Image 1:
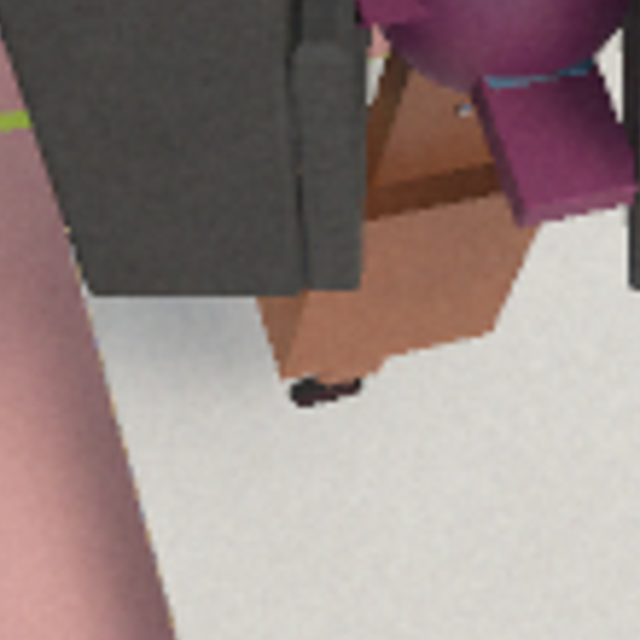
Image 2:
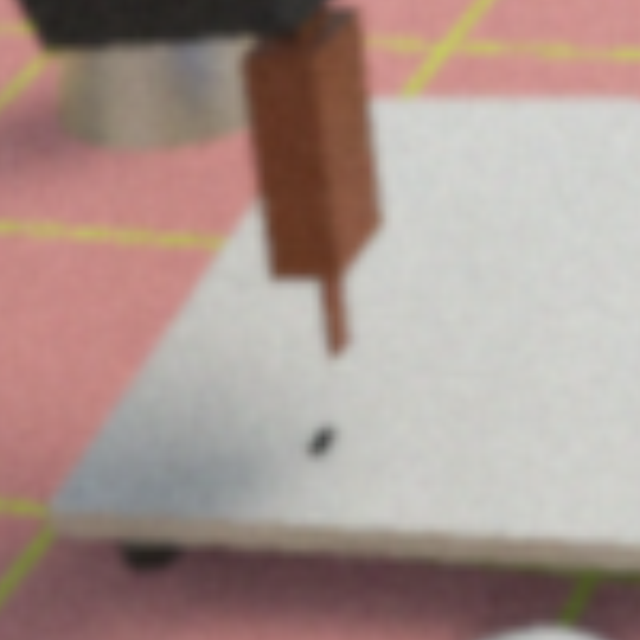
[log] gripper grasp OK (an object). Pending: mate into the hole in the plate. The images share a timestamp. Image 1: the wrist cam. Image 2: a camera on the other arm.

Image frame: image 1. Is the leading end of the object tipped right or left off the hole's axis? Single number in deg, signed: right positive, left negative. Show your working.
Leading end at (348, 371)
30 mm back along its center line: (447, 100)
If it were straight, that would be at (380, 112)
The difference has a component of 65.1 px right
At about 22.17 px/mm, that's 65.1 / 22.17 = 2.9 mm
Its top leans asin(2.9 / 30) = 6° that way, so its leading end points left
Final answer: -6
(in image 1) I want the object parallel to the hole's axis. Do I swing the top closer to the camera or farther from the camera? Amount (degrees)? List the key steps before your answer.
If it were straight, the object would be seen about 23° from end-on
It's seen about 26° from end-on
Its top leans 26 - 23 = 3° farther from the camera, so its leading end points closer to the camera
Final answer: closer, 3 degrees
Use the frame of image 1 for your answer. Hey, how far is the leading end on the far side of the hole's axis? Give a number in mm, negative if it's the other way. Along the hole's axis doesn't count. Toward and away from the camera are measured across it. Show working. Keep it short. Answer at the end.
Image 1: leading end at (348, 371), hole at (326, 387)
Image 2: leading end at (339, 348), hole at (321, 441)
Let g be the gap along the axis, d the offset away from image 1's camera, and s the offset to the right in image 1
s ≈ 1.1 mm
In image 1 it looks 0.9 mm out along the axis: 0.38 g + 0.92 d - 0.01 s = 0.9
In image 2 it looks 6.9 mm out along the axis: 0.86 g + 0.37 d + 0.37 s = 6.9
Solving: g = 8.7 mm, d = -2.6 mm
Final answer: -2.6
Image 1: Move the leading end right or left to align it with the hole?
left
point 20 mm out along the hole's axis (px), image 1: (343, 236)
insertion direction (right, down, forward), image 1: [-0.11, 0.48, 0.87]
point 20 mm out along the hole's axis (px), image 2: (282, 217)
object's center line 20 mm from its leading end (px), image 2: (309, 98)
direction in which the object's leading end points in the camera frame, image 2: [0.08, 0.82, 0.56]
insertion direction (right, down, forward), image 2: [0.11, 0.76, 0.64]
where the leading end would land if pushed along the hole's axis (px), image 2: (355, 442)
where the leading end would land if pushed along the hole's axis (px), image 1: (341, 432)
